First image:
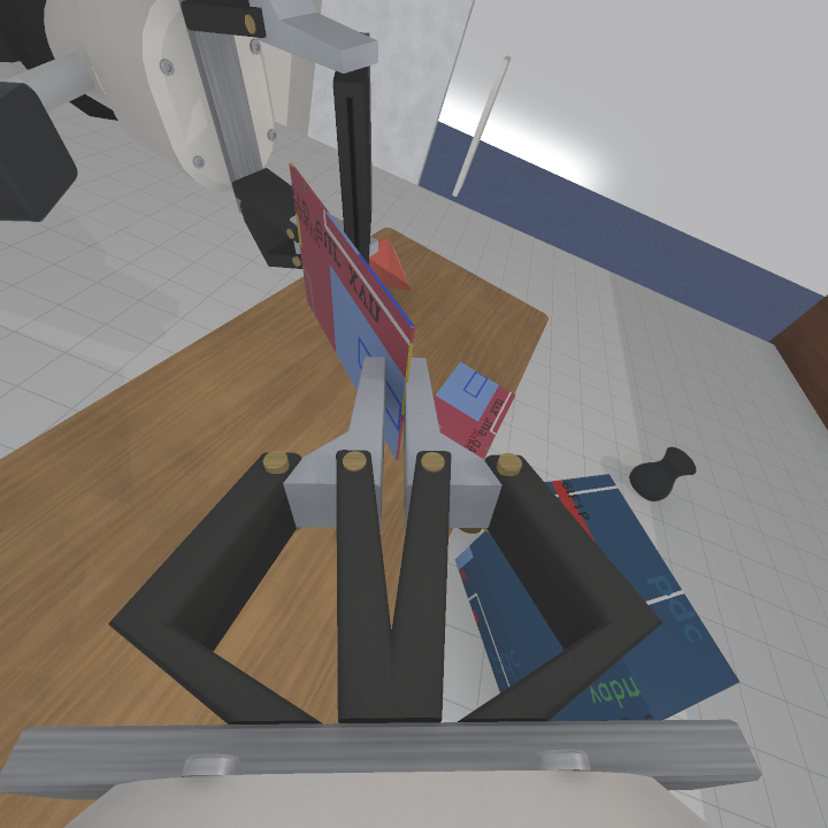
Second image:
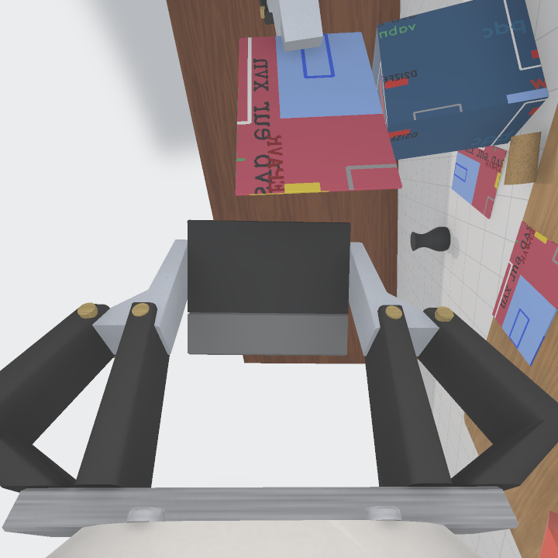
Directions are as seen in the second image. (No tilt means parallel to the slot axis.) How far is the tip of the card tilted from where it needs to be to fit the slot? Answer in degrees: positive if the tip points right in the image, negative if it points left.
+4°
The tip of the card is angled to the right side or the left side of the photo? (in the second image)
It is angled to the right side.
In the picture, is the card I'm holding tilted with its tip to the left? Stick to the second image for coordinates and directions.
No
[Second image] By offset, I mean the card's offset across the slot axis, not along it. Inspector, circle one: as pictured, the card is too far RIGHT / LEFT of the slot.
Right
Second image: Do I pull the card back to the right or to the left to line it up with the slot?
left
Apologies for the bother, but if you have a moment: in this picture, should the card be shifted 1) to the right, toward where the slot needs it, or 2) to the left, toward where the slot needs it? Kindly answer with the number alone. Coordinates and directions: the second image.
2
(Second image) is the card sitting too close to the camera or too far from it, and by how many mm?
too close to the camera, 18.9 mm
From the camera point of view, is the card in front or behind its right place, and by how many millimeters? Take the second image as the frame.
In front, 18.9 mm
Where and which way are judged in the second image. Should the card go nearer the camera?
No
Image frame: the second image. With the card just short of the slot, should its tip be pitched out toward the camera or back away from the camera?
Back away from the camera
